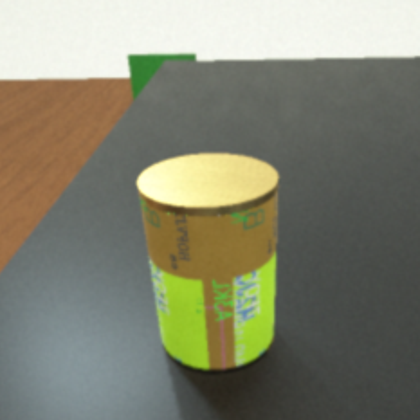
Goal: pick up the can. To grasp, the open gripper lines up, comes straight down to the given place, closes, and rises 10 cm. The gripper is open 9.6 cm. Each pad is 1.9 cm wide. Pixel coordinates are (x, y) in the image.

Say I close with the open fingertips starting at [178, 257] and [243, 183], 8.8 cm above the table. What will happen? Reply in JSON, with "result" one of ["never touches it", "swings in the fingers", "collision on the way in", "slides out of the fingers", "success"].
{"result": "success"}
